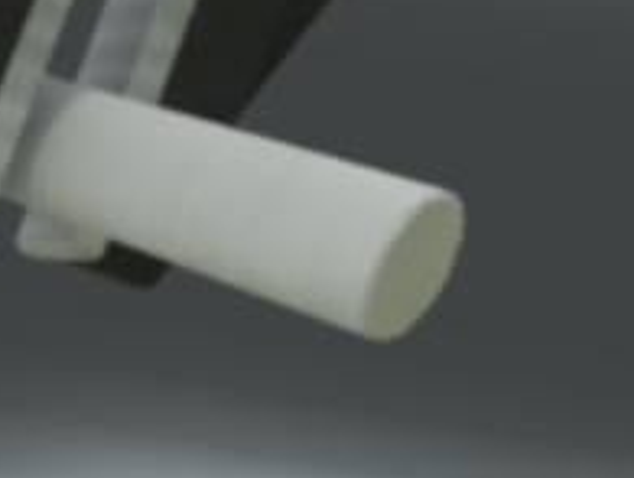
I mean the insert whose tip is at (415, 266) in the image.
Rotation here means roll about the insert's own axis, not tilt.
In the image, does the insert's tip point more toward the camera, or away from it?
Toward
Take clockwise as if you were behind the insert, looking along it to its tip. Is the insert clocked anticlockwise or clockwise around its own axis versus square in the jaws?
Anticlockwise
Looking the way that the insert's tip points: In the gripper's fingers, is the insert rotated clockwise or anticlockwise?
Anticlockwise
